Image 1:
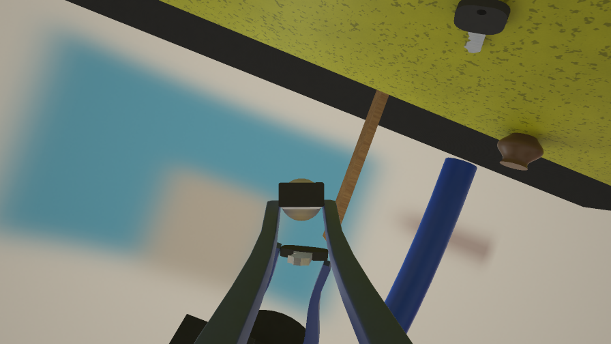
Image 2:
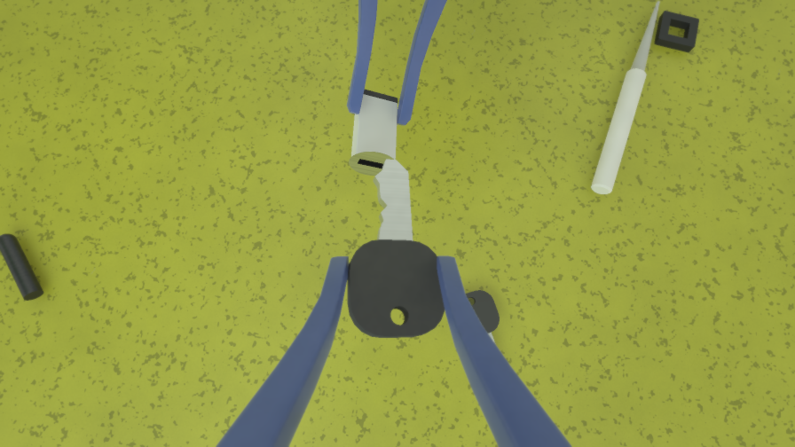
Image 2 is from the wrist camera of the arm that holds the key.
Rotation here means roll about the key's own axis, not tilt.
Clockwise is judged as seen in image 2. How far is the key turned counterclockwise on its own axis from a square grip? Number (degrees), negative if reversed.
-14.1
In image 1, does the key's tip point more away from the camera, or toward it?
toward
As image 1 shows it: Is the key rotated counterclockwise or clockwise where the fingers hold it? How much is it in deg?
counterclockwise, 14.1°
